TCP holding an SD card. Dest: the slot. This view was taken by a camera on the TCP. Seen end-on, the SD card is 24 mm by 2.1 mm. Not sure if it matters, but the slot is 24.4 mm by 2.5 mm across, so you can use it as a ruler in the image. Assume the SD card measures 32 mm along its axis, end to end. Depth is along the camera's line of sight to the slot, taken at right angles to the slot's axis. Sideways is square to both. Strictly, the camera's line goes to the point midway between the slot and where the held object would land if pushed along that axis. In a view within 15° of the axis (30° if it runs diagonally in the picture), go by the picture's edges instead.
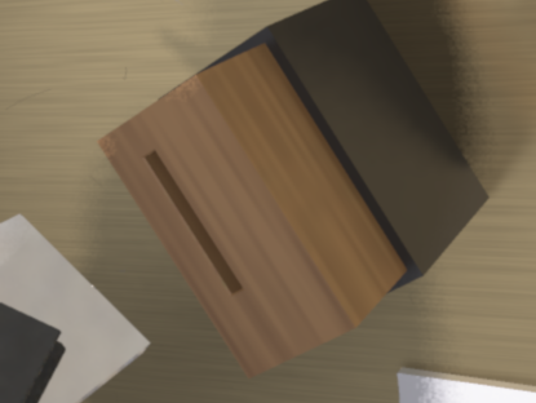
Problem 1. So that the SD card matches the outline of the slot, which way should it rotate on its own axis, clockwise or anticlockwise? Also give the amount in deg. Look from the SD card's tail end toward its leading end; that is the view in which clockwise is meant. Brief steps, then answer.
Across its leading end, its midline runs from [17, 218] to [147, 347]
Matched to the slot, that would run from [32, 203] to [130, 360]
So it's rolled about 17° anticlockwise
Final answer: clockwise, 17°
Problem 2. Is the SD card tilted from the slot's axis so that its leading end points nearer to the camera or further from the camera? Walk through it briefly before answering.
If it were straight, the SD card would be seen about 50° from end-on
It's seen about 47° from end-on
Its tail end leans 50 - 47 = 3° nearer to the camera, so its leading end points further from the camera
Final answer: further
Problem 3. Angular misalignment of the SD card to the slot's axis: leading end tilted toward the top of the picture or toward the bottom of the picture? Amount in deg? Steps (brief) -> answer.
Leading end at [82, 282]
10 mm back along its center line: [23, 319]
If it were straight, that would be at [21, 322]
The difference has a component of 1.4 px toward the top of the picture
At about 8.35 px/mm, that's 1.4 / 8.35 = 0.2 mm
Its tail end leans asin(0.2 / 10) = 1° that way, so its leading end points toward the bottom of the picture
Final answer: down, 1°
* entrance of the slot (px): [192, 223]
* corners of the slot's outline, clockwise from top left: [143, 158], [154, 151], [242, 288], [230, 294]
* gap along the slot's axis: 21.5 mm
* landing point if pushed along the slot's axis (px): [185, 213]
